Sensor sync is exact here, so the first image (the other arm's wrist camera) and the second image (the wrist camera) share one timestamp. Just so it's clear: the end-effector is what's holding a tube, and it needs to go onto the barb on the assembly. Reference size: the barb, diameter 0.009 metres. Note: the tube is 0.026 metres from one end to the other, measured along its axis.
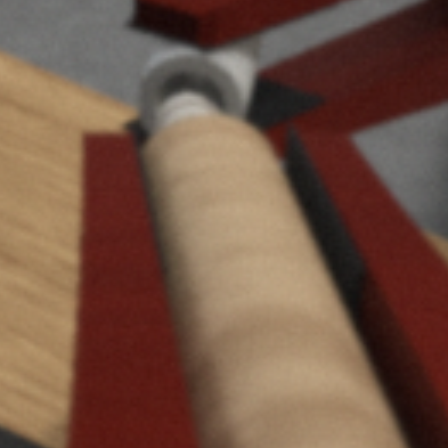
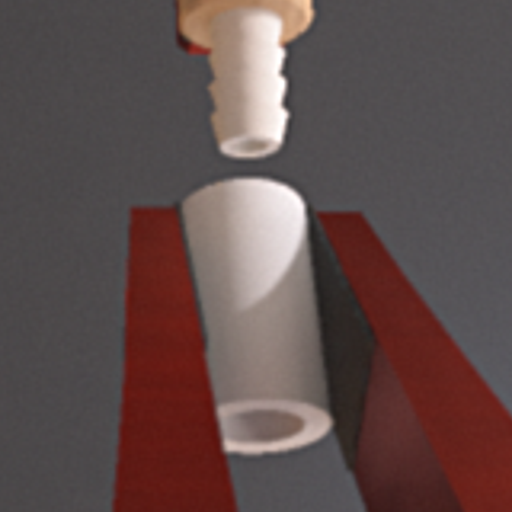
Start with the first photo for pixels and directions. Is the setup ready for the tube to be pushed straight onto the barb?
Not yet. Swing the tube's rear end 14° left and 5° closer to the camera, pivoting on its leading end. Move the tube 1.0 mm left and 2.2 mm closer to the camera. Then slide it straight on.
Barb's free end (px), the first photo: (185, 120)
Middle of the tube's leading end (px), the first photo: (189, 104)
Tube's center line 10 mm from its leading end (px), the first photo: (199, 77)
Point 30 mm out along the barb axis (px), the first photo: (160, 37)
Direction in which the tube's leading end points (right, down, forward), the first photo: [-0.26, 0.42, -0.87]
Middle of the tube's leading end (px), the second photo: (240, 212)
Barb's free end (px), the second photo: (249, 146)
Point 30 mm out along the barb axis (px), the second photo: (260, 397)
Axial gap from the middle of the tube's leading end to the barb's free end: 8.9 mm
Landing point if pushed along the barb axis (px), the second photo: (237, 141)
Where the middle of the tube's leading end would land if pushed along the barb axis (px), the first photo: (198, 132)
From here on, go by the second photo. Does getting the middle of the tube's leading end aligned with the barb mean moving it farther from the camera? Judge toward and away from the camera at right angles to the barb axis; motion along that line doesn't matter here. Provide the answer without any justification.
Yes
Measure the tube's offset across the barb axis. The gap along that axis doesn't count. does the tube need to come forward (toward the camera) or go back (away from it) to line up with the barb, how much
back, 2.0 mm
